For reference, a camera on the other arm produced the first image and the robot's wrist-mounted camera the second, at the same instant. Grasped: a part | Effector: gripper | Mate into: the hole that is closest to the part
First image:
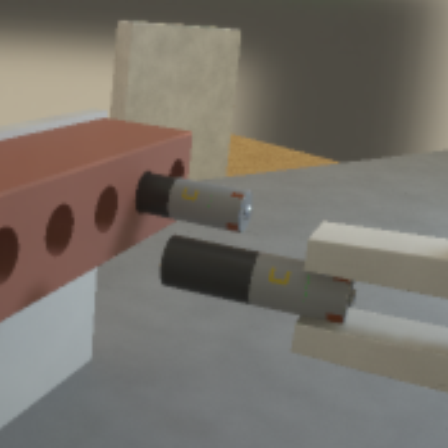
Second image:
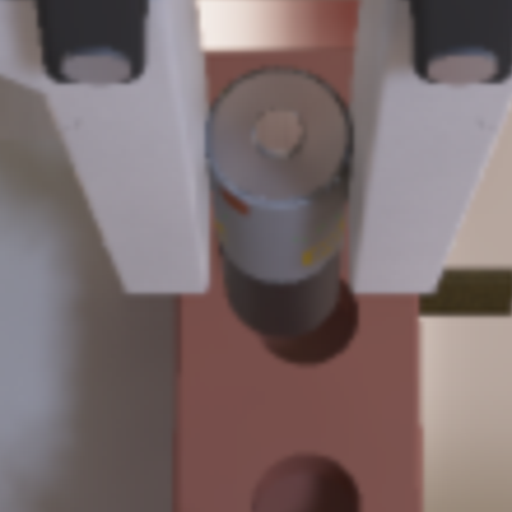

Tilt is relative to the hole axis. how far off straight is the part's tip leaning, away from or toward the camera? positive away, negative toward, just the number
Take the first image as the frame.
-3°
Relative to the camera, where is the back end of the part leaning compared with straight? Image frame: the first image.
Away from the camera
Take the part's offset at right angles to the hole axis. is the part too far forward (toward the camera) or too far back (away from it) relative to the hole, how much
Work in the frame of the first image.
too far back, 7 mm
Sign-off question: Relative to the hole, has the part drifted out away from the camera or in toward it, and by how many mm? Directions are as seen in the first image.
Out away from the camera, 7 mm
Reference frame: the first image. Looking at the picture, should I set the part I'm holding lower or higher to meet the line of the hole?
higher
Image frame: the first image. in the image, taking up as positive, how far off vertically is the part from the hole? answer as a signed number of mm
-1 mm
